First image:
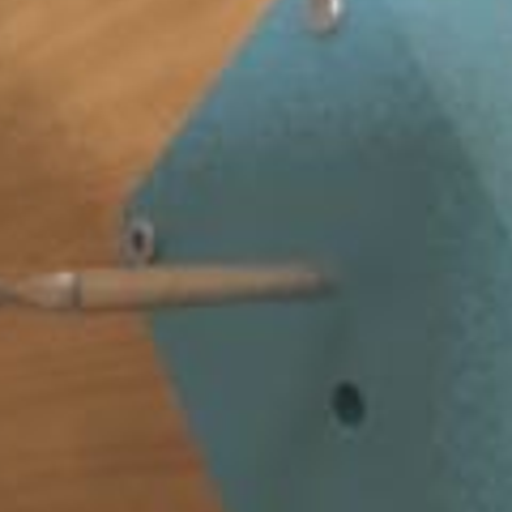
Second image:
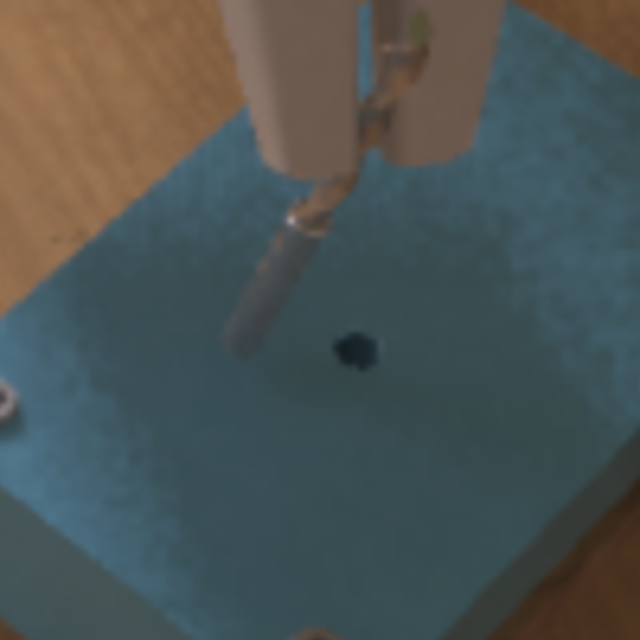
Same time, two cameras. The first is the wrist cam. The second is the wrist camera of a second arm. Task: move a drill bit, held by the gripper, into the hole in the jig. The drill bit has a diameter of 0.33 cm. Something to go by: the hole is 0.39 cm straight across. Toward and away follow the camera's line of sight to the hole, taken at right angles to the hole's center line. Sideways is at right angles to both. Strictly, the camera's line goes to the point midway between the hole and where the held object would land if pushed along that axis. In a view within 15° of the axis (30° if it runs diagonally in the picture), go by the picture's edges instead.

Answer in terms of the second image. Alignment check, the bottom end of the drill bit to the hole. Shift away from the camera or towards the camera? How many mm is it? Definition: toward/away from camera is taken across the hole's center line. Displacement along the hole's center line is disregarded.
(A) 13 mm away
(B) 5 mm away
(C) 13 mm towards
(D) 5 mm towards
B
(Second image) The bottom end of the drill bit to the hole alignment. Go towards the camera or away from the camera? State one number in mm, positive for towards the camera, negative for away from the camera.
-5
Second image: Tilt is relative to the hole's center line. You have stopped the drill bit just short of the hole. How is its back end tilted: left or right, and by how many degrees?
Right, 6°
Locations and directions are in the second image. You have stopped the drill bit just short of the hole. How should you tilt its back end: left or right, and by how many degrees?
Left, 6°
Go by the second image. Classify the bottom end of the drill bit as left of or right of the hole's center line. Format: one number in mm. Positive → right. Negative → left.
-9
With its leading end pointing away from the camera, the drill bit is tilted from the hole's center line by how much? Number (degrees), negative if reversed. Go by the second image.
8
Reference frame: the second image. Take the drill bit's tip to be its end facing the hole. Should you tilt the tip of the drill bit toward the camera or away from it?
toward
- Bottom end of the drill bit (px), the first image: (332, 279)
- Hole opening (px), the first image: (346, 407)
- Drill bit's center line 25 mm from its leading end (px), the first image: (45, 293)
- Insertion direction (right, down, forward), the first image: [0.81, -0.07, 0.58]
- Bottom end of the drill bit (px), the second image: (239, 342)
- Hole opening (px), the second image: (359, 350)
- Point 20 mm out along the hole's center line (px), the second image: (415, 206)
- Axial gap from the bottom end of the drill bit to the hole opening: 2 mm
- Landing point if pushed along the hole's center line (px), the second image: (235, 356)
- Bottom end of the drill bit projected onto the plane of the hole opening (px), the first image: (352, 278)
